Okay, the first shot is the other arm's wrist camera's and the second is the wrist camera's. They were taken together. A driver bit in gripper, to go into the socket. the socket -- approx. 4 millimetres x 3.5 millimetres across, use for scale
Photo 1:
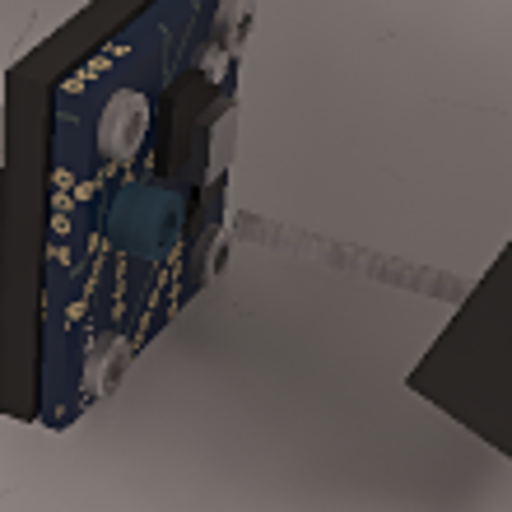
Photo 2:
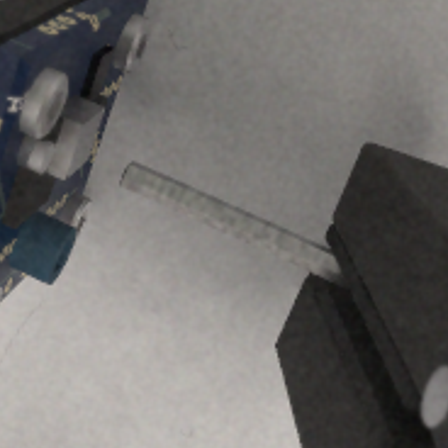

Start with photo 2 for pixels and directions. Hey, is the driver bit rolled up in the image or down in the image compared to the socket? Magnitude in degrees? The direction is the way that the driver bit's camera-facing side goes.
Can't tell exactly from this view: probably between 9 deg up and 25 deg down. I'd look again from closer, or from another side.

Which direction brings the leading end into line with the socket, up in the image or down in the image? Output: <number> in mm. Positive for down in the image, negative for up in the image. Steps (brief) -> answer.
Leading end at (125, 173), socket at (62, 256)
Gap along the axis ≈ 2.6 mm
Pushed straight in, it lands at (103, 163)
Its miss has a component of 102.1 px up in the image
Scale that way ≈ 9.38 px/mm
Offset = 102.1 / 9.38 = 10.9 mm
Answer: 10.9

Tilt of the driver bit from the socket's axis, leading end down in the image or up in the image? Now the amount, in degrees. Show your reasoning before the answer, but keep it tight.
Leading end at (125, 173)
20 mm back along its center line: (298, 250)
If it were straight, that would be at (298, 250)
The difference has a component of 0.0 px down in the image
At about 9.66 px/mm, that's 0.0 / 9.66 = 0.0 mm
Its back end leans asin(0.0 / 20) = 0° that way
Answer: 0 deg
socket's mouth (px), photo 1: (168, 228)
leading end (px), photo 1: (237, 223)
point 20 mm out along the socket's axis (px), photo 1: (375, 293)
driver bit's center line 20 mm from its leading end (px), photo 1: (441, 285)
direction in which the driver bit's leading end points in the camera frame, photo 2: [-0.87, -0.40, 0.28]
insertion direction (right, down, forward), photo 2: [-0.87, -0.40, 0.28]
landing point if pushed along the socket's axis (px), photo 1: (212, 215)

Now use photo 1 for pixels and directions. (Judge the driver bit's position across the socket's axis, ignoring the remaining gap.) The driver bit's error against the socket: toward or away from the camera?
Away
